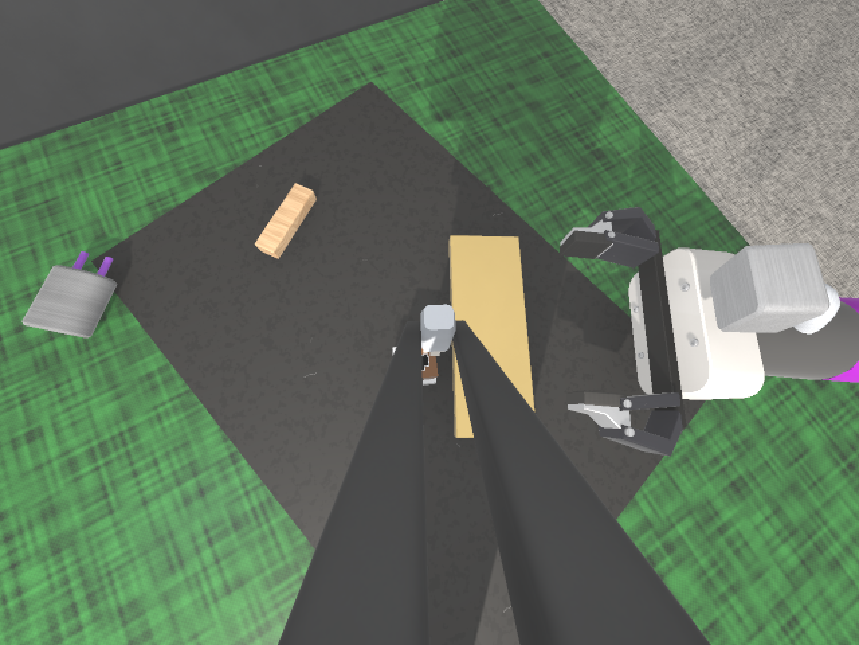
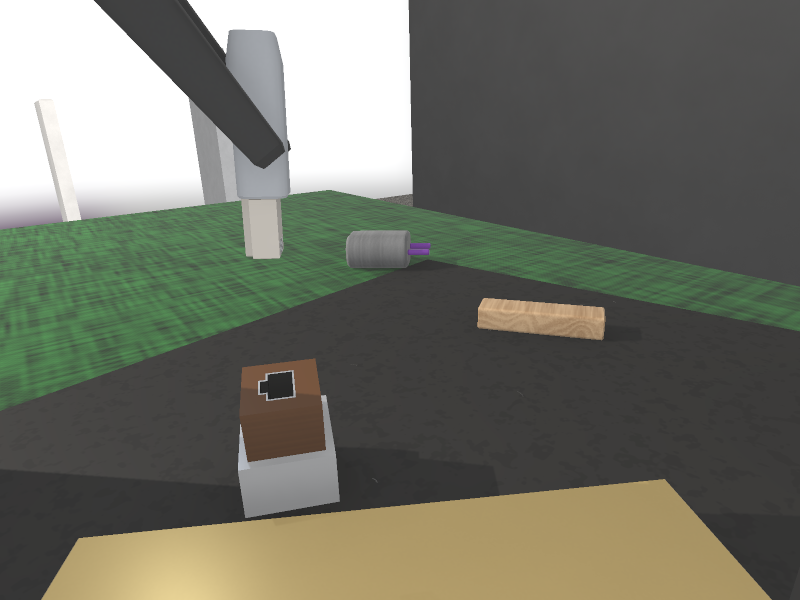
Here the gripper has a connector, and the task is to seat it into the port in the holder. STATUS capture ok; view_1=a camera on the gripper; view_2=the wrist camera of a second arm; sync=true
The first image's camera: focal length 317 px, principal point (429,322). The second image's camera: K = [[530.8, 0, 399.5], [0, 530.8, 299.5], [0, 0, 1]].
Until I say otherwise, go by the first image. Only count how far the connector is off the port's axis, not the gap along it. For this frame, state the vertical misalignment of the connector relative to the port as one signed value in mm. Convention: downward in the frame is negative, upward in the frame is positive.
+1 mm
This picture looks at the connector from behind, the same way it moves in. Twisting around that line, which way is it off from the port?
Clockwise.
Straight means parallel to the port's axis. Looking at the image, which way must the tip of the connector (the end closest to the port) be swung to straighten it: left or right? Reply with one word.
left
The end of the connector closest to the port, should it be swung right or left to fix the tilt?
It should be swung left.
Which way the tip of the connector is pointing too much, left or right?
It points too much to the right.
